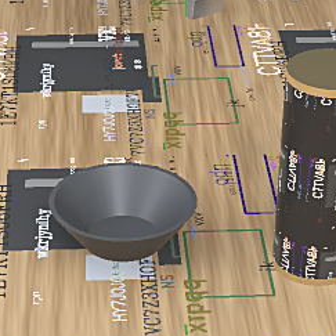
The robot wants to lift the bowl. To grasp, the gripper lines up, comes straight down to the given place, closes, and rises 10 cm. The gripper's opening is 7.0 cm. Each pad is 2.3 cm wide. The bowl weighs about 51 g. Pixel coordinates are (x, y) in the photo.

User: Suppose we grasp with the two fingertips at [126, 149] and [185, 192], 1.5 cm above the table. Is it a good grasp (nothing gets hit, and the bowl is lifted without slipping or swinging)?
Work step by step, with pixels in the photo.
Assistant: Way in: a finger hits the bowl at [175, 178].
Answer: No
